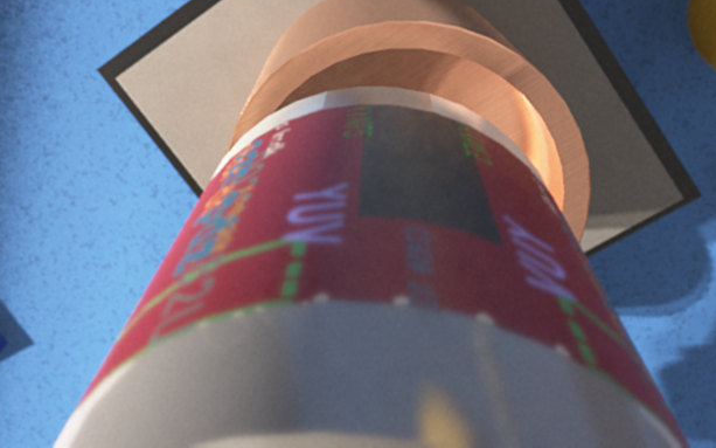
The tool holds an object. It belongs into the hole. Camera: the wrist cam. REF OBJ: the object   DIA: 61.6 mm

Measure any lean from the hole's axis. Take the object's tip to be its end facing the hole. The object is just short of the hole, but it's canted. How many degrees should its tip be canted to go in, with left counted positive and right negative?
+2°

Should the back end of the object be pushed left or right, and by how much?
Right, 2°

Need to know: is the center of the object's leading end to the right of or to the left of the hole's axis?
Left

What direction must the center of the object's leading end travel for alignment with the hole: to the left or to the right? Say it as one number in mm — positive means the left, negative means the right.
-6

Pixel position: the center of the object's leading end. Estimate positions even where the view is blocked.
x=374, y=256

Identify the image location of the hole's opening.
x=401, y=201

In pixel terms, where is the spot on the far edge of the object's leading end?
x=390, y=398

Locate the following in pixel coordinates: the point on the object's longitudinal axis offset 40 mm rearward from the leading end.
x=369, y=422

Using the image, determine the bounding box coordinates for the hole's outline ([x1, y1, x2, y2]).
[246, 48, 562, 336]

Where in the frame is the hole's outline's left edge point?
x=248, y=215

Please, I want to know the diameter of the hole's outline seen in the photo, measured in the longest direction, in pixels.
316 px

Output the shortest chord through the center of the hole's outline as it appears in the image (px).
287 px

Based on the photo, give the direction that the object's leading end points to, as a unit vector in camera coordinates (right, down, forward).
[0.14, -0.28, 0.95]

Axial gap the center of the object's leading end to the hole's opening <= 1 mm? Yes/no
No

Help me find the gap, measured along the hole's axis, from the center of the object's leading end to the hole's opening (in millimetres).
22 mm

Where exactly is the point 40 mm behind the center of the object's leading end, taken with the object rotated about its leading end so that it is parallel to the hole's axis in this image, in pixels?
x=384, y=422

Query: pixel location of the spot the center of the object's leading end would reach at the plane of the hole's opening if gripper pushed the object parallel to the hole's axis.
x=370, y=201
